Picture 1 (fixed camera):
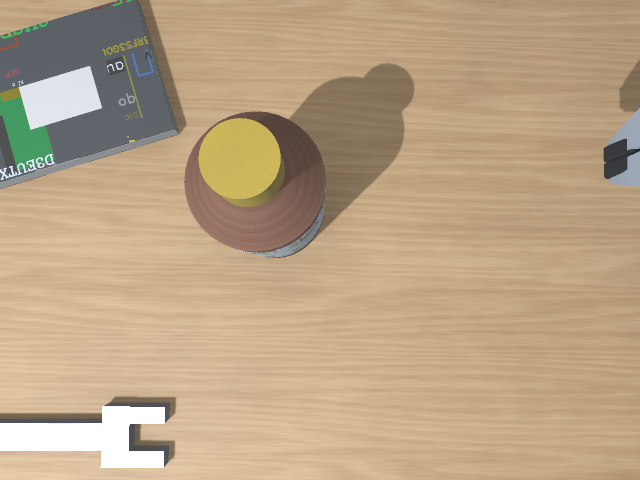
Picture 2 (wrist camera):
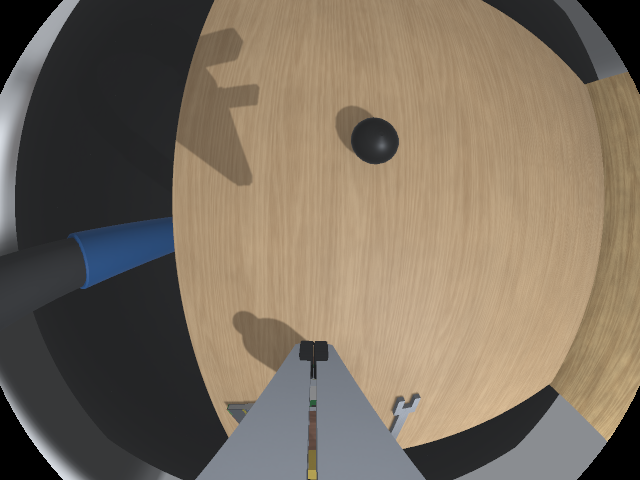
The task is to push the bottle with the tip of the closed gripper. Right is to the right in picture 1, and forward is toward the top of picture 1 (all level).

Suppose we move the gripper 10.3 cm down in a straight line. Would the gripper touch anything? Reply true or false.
false
